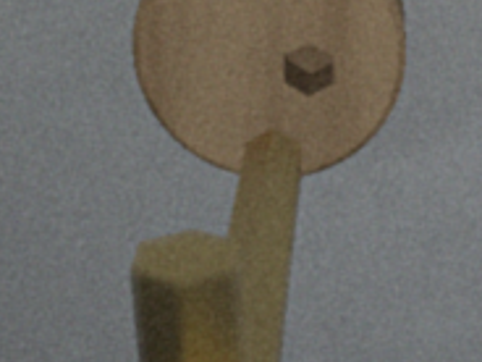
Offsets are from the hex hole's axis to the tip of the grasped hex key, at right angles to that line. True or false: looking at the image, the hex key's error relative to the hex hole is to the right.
False
